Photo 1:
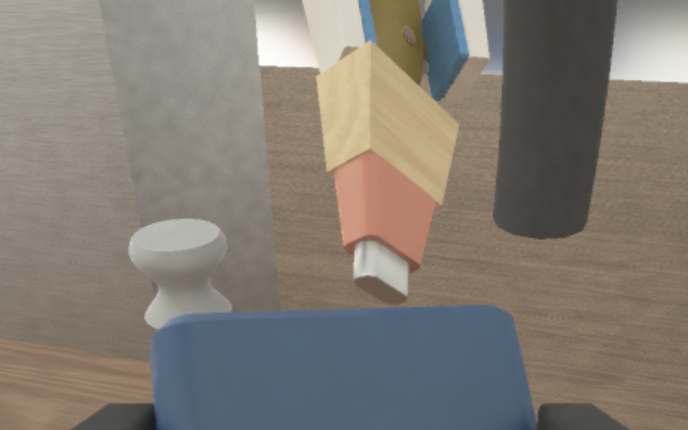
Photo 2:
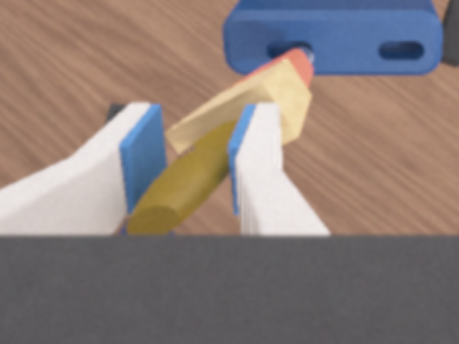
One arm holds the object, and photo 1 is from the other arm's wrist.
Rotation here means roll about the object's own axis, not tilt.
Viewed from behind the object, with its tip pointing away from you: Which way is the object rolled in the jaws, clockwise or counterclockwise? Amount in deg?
32° counterclockwise
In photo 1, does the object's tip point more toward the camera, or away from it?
toward
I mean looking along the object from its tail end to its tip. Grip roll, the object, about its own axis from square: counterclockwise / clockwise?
counterclockwise
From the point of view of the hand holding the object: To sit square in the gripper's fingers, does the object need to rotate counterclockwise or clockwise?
clockwise
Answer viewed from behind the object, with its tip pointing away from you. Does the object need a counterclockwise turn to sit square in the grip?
no
